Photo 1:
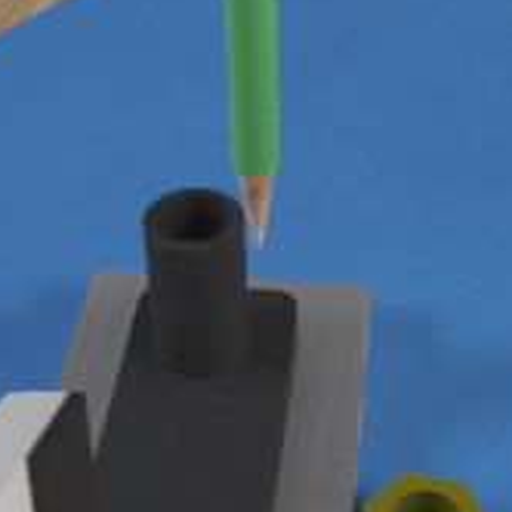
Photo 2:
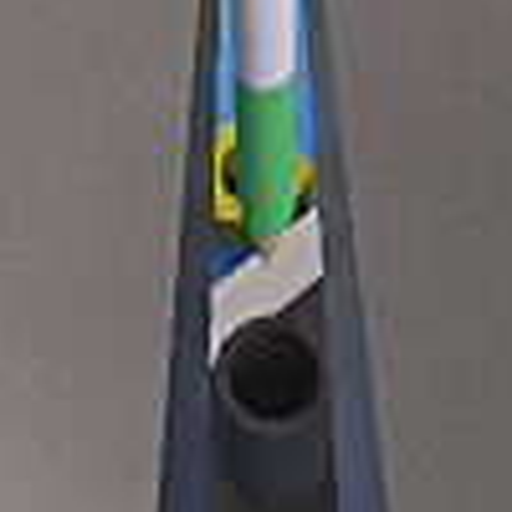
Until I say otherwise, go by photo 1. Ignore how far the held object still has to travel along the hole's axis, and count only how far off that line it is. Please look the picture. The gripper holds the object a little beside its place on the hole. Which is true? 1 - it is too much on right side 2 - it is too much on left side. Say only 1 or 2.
1
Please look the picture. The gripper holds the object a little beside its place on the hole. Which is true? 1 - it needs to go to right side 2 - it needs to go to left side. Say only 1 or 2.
2
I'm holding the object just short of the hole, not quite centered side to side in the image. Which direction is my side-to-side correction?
Leftward.
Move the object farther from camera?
Yes
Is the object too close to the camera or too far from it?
Too close
